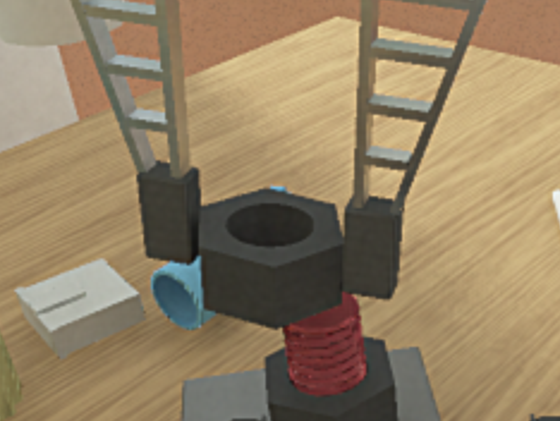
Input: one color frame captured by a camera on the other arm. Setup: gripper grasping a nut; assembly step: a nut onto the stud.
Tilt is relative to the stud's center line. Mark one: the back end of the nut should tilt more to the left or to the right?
left
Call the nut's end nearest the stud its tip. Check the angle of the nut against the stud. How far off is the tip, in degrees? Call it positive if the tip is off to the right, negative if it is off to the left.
-7°
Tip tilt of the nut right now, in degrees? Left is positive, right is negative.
+7°
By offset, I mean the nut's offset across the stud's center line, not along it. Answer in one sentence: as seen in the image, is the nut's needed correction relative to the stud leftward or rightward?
Its needed correction is rightward.
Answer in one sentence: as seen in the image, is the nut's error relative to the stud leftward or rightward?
Its error is leftward.
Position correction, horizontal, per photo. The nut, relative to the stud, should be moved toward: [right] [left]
Right
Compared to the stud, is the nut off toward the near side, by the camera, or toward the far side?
Toward the far side, 3 mm.
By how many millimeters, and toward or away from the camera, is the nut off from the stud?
3 mm away from the camera.
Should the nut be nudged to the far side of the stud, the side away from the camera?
No
